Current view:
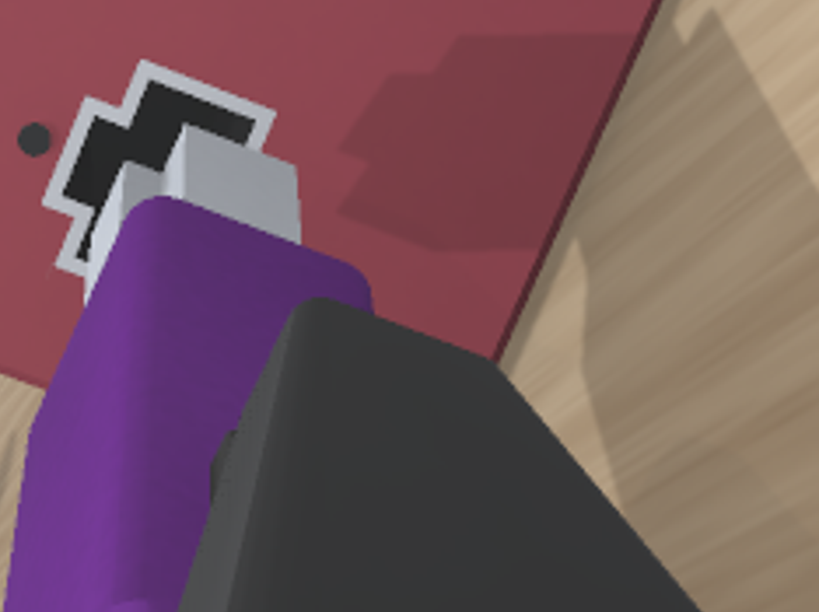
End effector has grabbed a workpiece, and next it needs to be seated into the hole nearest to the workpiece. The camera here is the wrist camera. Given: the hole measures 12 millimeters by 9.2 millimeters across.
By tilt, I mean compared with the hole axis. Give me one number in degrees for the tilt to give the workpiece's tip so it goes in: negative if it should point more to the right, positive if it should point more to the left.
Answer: +5.7°
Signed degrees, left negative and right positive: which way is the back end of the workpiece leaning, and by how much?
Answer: -5.7°
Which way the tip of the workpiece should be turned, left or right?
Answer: It should be turned to the left.
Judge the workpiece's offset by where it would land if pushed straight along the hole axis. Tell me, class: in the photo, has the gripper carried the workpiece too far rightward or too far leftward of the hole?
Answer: It has carried it too far rightward.
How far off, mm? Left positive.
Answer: -1 mm
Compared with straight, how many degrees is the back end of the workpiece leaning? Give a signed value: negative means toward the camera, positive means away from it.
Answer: +8.9°
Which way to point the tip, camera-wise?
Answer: Away from the camera.
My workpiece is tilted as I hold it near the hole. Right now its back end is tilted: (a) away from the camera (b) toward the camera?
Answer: a
